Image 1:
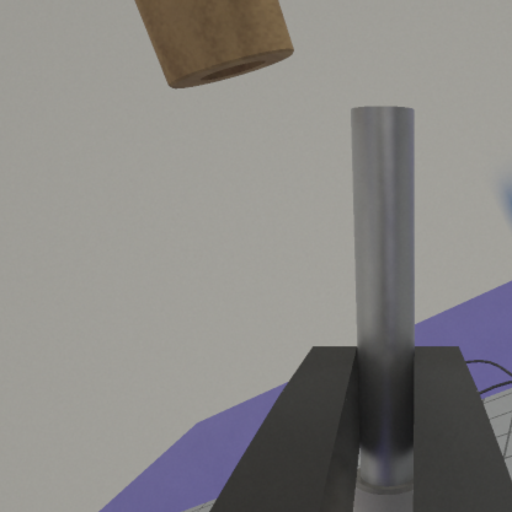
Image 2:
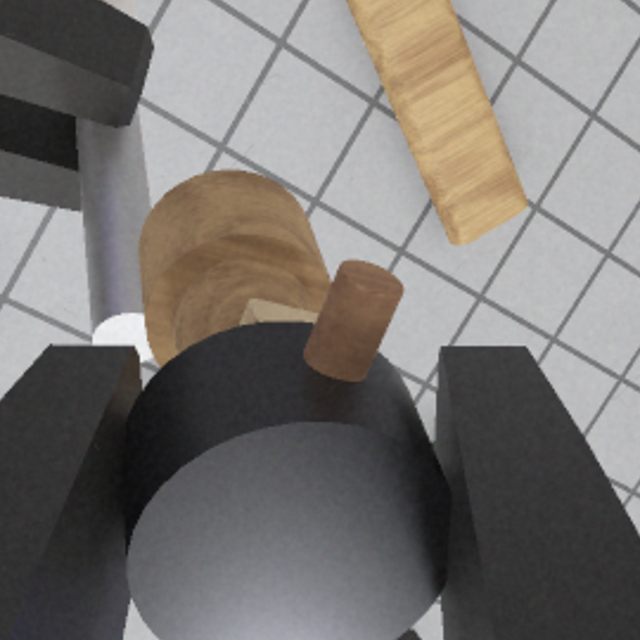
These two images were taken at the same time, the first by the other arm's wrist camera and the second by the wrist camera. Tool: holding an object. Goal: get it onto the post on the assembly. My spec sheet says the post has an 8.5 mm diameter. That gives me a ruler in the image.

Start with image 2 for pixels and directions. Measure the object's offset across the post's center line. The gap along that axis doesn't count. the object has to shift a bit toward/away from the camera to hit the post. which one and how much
away, 17.3 mm
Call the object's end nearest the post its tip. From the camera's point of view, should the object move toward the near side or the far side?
Toward the far side.
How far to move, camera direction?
17.3 mm away from the camera.
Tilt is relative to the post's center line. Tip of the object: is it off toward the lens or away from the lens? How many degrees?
Away from the lens, 17°
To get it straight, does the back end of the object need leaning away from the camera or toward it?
Away from the camera
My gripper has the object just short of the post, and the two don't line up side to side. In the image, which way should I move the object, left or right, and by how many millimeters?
Left, 11.4 mm
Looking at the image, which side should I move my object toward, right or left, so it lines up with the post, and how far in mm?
Left, 11.4 mm
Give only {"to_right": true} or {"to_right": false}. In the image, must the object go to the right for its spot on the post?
{"to_right": false}
